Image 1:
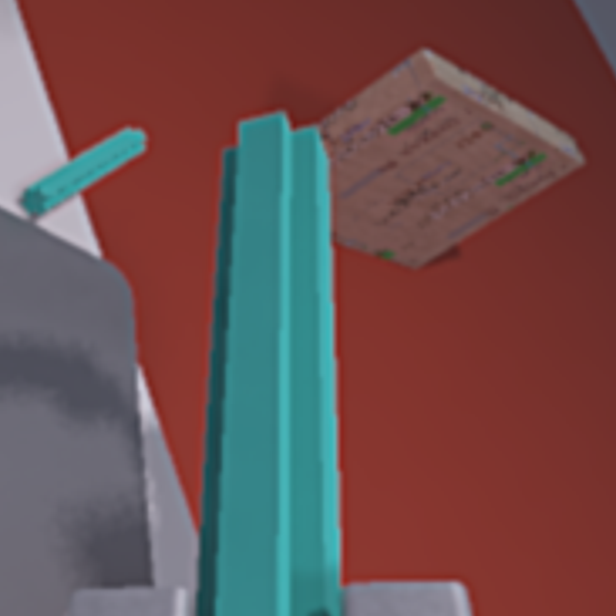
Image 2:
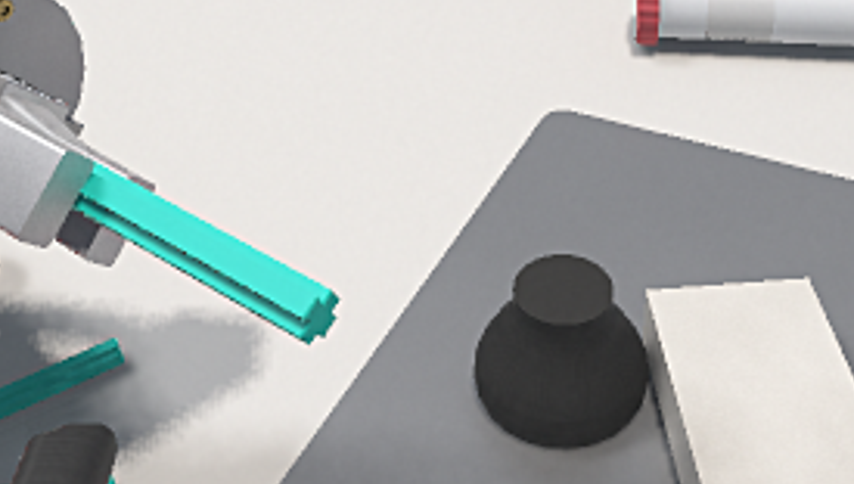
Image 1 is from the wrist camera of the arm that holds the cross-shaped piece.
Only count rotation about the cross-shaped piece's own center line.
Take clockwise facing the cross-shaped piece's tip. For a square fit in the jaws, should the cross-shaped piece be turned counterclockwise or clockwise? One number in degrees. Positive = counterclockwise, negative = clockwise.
14.6
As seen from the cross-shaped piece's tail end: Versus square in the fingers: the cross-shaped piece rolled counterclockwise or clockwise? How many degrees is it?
14.6 degrees counterclockwise
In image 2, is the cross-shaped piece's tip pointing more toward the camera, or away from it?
toward
